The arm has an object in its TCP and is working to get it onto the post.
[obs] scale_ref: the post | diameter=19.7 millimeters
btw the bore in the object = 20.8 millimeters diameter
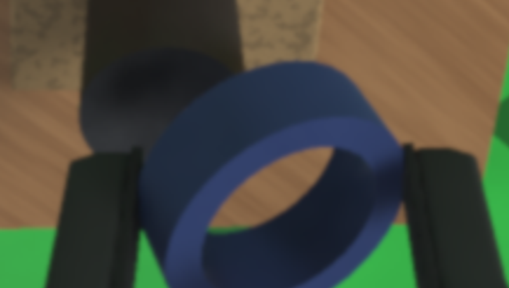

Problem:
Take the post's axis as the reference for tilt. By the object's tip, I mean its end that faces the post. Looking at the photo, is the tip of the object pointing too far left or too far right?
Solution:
It's pointing too far left.
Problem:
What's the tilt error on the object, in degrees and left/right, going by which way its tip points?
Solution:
20° left
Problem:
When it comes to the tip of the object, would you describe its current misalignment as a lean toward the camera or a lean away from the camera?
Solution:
Toward
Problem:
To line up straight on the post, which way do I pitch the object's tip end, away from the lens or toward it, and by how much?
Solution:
Away from the lens, 3°
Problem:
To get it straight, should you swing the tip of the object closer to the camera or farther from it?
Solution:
farther
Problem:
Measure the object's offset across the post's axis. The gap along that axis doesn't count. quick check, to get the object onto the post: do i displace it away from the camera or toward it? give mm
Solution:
toward the camera, 3 mm
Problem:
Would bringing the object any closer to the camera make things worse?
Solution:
No
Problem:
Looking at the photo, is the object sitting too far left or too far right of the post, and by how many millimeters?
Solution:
Too far right, 10 mm
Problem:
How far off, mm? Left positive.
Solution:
-10 mm
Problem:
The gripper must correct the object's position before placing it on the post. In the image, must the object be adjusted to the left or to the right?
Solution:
To the left
